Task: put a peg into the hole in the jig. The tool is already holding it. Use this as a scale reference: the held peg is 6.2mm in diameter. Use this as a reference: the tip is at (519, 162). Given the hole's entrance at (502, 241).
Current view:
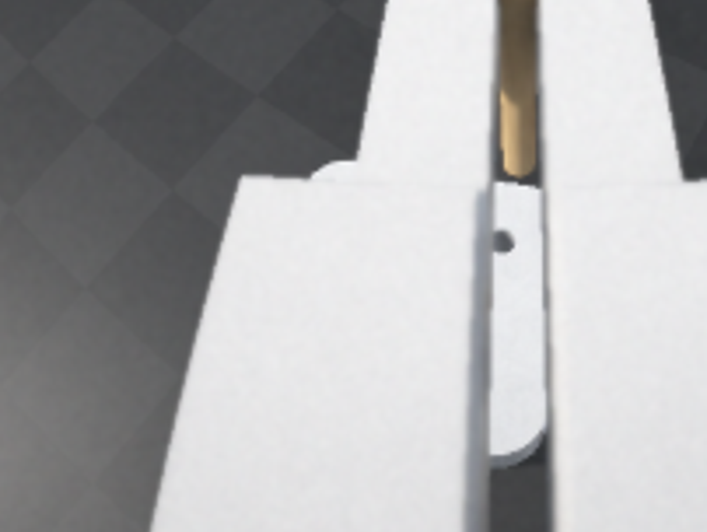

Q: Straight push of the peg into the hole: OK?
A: Not yet. Swing the peg's rear end 3.5 degrees closer to the camera, pivoting on its tip. Move the peg 4.1 mm left and 3.0 mm closer to the camera. Then guide it straight in.
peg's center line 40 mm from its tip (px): (518, 36)
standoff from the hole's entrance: 35.6 mm
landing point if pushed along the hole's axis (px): (519, 229)
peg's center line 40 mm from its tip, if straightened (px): (518, 48)
